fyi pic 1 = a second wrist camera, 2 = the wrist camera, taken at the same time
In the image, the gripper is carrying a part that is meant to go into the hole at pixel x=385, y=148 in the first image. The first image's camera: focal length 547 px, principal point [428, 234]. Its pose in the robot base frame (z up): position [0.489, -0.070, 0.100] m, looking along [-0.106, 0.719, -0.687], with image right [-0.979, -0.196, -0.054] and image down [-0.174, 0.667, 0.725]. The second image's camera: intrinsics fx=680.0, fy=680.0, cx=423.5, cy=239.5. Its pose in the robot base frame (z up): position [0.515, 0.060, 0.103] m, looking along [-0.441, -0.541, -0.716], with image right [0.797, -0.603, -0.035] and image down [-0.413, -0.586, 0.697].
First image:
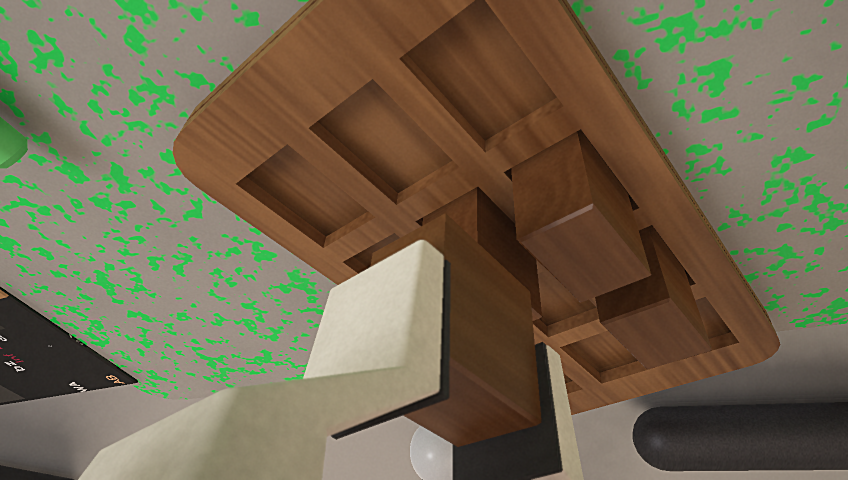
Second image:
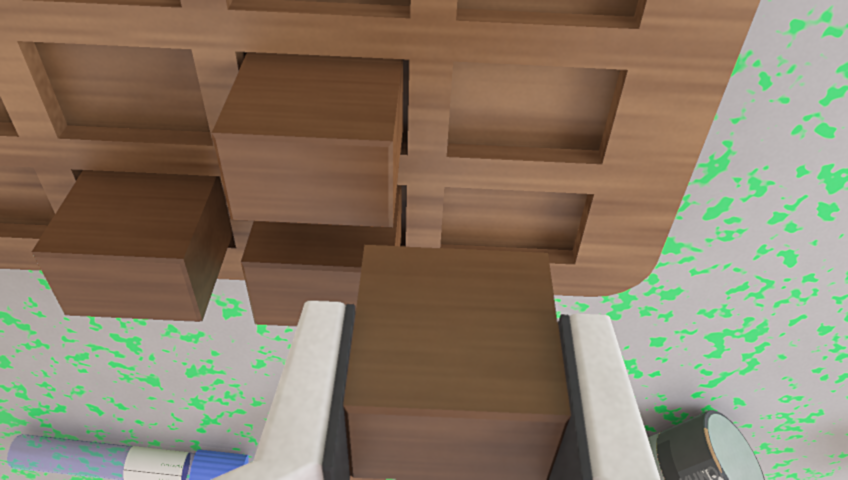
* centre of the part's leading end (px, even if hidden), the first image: [453, 270]
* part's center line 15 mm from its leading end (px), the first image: [451, 344]
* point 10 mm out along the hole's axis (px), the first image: [380, 179]
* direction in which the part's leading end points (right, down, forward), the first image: [0.06, -0.72, 0.69]
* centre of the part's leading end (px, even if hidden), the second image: [452, 285]
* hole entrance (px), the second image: [532, 115]
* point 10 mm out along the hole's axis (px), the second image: [537, 153]
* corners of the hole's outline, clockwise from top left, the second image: [453, 61], [628, 69], [602, 164], [446, 157]
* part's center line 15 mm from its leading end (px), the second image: [452, 375]
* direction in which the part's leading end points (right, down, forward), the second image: [0.03, -0.70, 0.72]
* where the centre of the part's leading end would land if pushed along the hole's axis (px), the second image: [453, 158]
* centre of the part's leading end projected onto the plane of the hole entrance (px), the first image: [456, 163]
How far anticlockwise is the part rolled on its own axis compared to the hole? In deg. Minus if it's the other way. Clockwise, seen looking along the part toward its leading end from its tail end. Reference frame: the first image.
0
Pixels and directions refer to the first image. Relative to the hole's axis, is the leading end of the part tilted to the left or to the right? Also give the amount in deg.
0°
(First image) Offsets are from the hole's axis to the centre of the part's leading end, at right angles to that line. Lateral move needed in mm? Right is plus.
-15 mm
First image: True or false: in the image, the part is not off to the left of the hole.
True
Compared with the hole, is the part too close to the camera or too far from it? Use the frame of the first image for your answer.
Too far
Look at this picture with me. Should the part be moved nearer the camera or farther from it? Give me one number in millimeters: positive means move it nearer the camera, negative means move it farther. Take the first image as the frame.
+2 mm
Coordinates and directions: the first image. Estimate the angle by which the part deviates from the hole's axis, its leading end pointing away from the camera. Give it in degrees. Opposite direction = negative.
0
